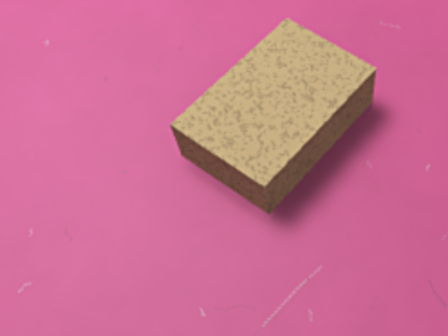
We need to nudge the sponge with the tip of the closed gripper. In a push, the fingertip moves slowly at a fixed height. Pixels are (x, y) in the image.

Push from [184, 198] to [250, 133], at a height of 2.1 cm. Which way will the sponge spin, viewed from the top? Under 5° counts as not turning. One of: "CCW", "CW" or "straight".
straight
